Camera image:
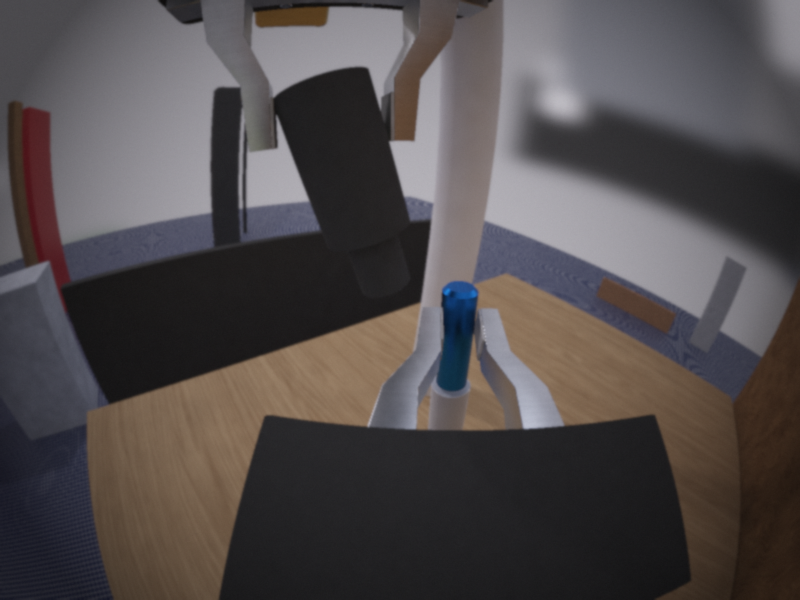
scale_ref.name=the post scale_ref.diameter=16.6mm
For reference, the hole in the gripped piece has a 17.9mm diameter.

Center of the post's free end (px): (460, 286)
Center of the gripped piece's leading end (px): (386, 284)
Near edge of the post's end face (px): (462, 292)
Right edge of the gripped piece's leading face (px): (410, 279)
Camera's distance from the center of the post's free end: 14.1 cm
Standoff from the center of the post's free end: 3.3 mm
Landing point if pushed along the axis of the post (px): (386, 291)

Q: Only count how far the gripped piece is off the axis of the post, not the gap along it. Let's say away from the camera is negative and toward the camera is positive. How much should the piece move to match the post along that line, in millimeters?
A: -7.1 mm

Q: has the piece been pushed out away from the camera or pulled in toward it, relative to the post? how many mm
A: pulled in toward the camera, 7.1 mm

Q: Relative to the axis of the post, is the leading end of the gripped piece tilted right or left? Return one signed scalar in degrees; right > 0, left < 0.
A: 14

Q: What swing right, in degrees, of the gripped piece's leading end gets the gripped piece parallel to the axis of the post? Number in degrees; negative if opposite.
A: -14

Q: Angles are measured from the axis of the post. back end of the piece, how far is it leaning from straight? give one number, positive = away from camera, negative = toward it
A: -6°

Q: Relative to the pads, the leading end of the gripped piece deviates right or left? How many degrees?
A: 15 deg right

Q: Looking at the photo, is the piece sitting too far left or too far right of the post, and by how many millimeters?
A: Too far left, 32.2 mm

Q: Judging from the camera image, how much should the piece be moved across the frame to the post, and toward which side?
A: 32.2 mm toward the right
